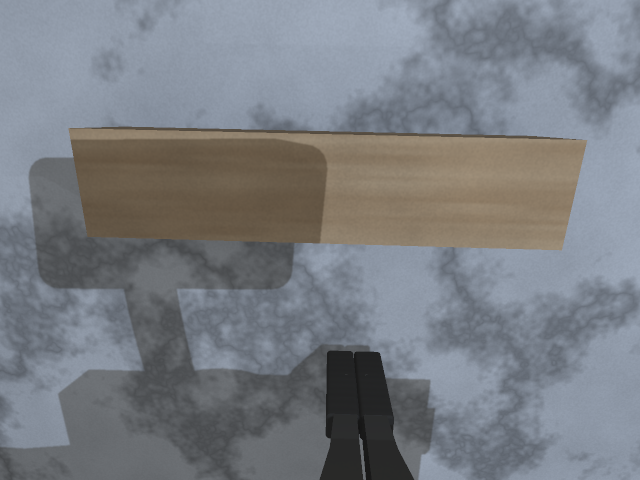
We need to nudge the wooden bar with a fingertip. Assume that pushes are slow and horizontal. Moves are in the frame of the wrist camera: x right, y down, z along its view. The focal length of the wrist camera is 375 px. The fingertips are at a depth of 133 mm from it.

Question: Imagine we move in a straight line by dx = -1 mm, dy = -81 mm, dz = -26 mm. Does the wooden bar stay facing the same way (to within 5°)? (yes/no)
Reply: no
